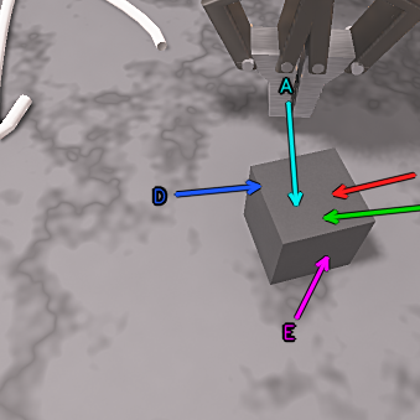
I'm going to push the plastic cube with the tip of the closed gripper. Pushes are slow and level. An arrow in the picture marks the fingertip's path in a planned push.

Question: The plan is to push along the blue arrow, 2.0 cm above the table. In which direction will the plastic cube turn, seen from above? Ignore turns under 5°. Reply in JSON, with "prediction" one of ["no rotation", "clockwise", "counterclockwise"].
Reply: {"prediction": "clockwise"}
